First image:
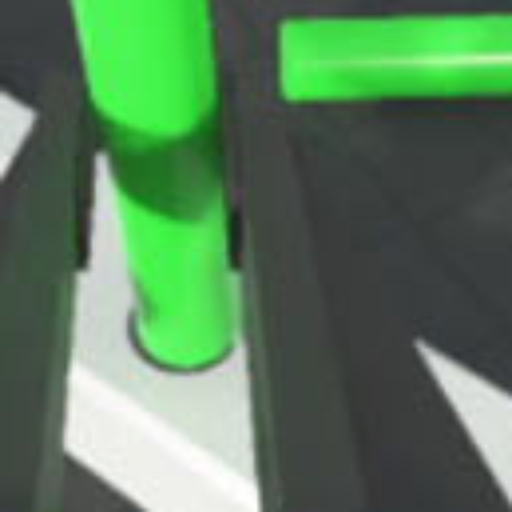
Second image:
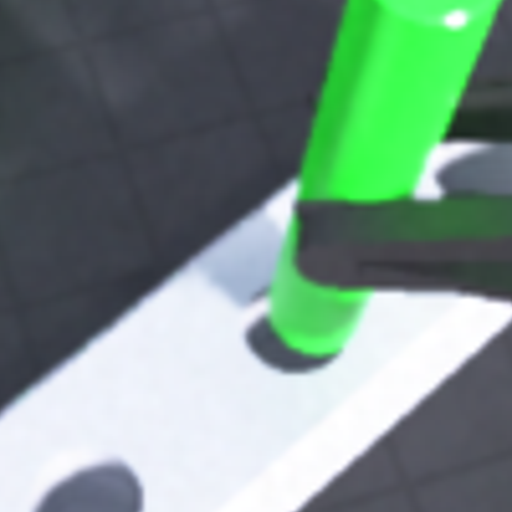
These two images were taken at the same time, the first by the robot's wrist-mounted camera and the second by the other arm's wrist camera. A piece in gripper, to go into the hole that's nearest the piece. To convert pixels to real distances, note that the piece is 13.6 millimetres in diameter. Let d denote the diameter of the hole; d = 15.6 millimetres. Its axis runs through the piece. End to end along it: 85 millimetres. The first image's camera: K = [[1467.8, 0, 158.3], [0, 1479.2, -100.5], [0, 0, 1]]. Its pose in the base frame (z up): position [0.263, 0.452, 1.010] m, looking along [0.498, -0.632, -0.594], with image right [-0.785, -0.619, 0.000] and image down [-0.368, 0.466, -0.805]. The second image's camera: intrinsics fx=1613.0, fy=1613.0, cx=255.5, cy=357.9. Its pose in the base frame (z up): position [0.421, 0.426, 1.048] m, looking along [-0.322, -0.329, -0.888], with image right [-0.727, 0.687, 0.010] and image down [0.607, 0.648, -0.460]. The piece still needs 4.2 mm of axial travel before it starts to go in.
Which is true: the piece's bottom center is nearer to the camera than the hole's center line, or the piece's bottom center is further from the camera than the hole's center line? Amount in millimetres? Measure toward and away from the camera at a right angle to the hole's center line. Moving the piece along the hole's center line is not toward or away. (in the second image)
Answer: further, 0.6 mm
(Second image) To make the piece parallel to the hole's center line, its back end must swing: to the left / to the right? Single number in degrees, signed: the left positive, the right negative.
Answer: +6
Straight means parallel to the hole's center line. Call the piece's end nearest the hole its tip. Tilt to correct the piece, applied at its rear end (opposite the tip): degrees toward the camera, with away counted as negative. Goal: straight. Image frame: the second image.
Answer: -6°
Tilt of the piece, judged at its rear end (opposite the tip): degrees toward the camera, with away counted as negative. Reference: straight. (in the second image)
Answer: 6°
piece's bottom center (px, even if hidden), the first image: (189, 321)
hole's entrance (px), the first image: (182, 326)
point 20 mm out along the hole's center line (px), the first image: (184, 226)
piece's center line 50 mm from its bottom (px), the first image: (151, 73)
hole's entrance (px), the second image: (295, 325)
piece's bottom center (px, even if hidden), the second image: (314, 309)
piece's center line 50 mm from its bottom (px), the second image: (373, 138)
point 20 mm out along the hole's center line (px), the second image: (300, 253)
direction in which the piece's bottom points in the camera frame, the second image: [-0.10, 0.36, 0.93]
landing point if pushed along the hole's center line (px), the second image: (313, 323)
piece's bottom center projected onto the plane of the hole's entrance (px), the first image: (189, 341)
